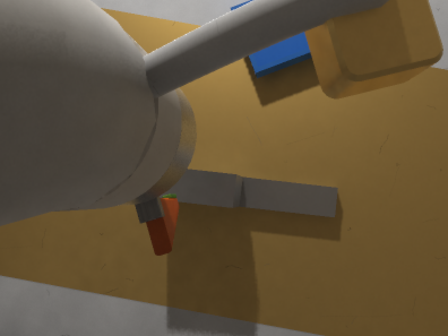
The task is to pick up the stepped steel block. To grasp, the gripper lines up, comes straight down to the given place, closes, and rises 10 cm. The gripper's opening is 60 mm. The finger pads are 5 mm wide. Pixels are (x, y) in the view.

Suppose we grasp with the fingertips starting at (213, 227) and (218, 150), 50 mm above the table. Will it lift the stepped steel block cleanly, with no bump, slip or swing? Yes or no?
Yes
